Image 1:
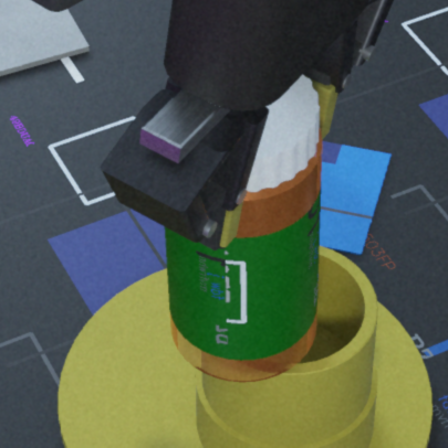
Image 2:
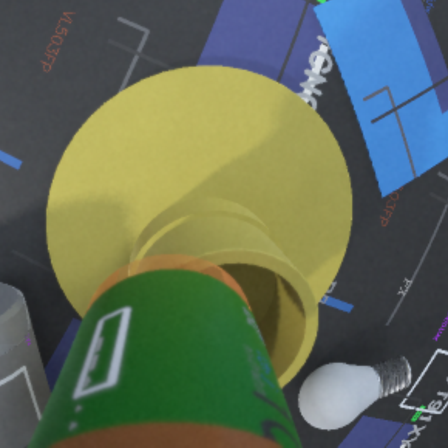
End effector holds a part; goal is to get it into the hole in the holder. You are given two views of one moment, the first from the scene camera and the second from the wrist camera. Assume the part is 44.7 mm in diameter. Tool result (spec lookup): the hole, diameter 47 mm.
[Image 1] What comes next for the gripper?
Shift the part 14 mm right and 10 mm away from the camera. Then guide it straight in.
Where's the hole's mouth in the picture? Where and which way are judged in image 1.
(289, 304)
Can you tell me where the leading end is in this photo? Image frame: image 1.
(243, 327)
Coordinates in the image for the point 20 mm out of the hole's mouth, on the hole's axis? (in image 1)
(291, 261)
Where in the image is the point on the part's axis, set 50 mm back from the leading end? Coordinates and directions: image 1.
(241, 219)
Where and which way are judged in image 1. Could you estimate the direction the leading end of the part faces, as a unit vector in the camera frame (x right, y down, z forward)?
[0.04, 0.70, 0.71]
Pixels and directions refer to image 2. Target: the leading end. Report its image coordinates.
(167, 326)
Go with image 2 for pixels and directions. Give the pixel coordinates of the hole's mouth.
(225, 339)
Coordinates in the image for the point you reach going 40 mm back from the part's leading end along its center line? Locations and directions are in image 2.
(165, 418)
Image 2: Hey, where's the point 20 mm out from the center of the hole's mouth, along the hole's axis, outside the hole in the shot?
(237, 378)
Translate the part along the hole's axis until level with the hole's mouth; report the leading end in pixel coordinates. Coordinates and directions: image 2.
(167, 325)
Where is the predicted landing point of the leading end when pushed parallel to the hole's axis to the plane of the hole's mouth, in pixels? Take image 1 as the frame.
(243, 328)
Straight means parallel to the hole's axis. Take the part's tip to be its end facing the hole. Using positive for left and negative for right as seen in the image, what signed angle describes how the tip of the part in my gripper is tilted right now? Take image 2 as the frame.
-2°
